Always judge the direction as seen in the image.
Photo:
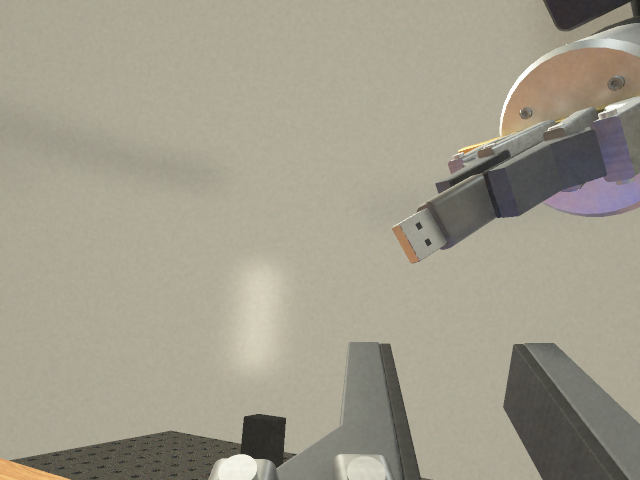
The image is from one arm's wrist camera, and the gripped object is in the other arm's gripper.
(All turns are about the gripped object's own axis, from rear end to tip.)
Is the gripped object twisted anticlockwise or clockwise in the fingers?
Anticlockwise
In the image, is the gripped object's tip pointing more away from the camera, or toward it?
Toward
